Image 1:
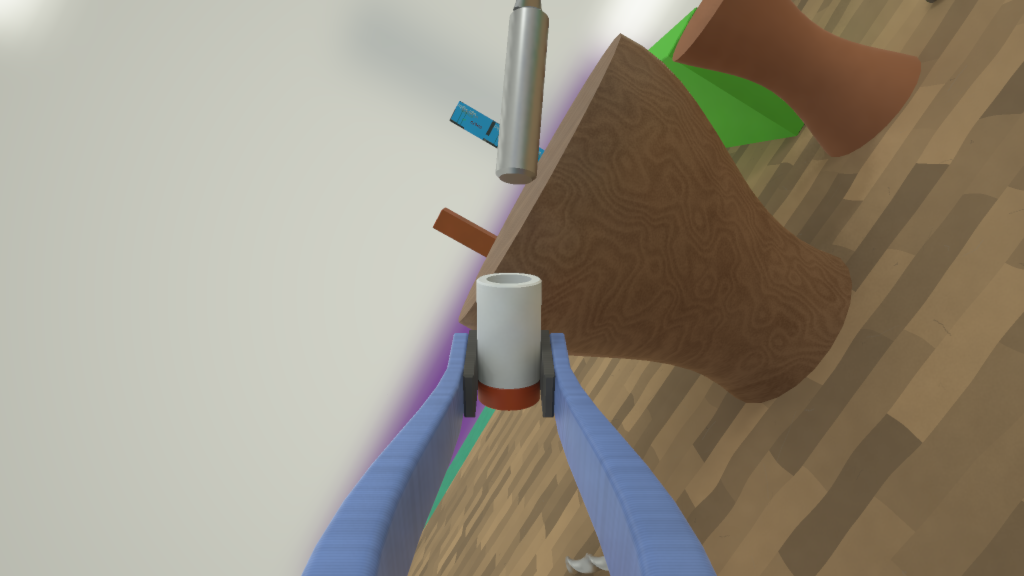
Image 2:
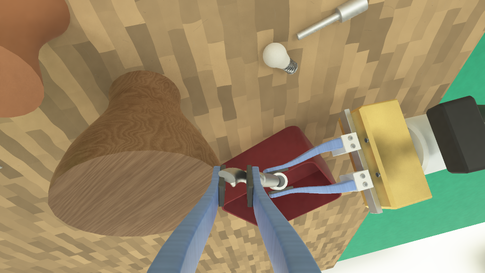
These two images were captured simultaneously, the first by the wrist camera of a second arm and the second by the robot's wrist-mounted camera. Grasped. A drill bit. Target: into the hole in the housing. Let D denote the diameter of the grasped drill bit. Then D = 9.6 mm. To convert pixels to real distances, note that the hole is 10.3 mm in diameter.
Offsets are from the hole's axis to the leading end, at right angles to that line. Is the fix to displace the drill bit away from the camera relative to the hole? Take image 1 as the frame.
No
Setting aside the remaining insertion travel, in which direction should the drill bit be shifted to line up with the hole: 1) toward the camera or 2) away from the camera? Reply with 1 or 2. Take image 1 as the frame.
1
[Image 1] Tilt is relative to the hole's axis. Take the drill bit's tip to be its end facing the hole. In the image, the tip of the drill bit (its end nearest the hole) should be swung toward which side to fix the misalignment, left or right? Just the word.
right
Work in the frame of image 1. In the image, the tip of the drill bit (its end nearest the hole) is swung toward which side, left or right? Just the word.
left
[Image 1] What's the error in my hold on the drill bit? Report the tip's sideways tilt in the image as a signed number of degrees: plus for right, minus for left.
-5°
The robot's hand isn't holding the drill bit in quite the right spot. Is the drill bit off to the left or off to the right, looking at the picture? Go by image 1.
It's off to the right.
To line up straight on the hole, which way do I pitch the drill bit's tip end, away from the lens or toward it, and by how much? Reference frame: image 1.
Away from the lens, 21°
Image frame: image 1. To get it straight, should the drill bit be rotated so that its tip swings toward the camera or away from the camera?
Away from the camera
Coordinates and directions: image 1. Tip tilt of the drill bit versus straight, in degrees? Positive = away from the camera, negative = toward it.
-21°
